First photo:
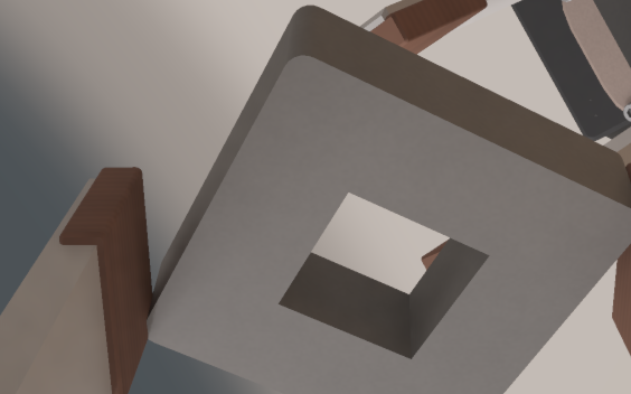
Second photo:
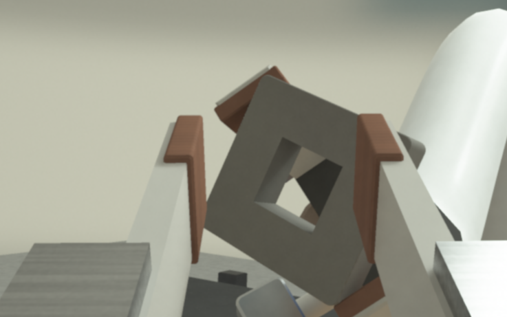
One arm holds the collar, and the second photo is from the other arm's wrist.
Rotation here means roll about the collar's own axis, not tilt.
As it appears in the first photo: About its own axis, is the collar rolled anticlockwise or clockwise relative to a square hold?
Clockwise
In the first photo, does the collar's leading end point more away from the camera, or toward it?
Away
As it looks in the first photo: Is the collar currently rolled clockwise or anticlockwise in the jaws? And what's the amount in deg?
28.1 degrees clockwise
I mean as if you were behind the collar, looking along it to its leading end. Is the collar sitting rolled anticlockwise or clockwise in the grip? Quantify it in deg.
28.1 degrees clockwise
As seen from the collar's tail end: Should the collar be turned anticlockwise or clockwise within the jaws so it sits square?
Anticlockwise
